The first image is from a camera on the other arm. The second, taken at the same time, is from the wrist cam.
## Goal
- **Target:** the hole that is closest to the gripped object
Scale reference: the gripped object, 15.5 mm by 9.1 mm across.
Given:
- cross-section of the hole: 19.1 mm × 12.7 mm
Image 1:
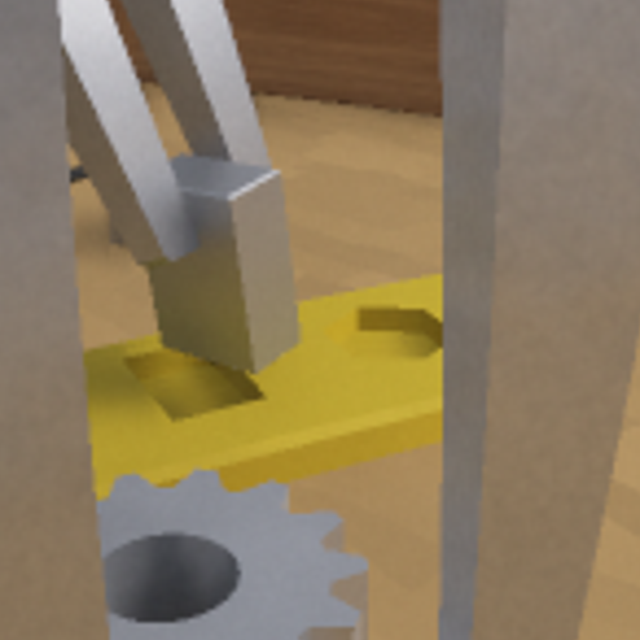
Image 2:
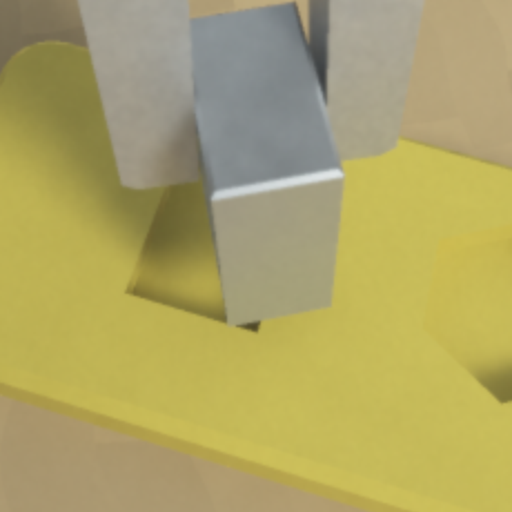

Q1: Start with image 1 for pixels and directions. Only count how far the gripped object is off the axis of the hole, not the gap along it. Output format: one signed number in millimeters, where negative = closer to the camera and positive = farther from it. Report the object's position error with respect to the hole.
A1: -1
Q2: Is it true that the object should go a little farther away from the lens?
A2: Yes
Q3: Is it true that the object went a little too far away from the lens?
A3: No
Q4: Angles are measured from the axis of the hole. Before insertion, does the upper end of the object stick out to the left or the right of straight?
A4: left
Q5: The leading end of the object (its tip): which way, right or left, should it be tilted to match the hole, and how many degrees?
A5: Left, 5°
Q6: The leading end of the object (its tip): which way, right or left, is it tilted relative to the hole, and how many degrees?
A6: Right, 5°
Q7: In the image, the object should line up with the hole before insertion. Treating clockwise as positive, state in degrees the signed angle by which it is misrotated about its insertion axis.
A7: -27°
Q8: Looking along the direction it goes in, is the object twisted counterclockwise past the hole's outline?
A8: Yes.
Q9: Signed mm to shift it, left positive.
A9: 5 mm
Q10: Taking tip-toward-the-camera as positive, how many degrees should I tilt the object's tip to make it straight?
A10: 3 degrees
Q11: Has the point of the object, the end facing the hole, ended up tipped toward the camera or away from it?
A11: Away from it
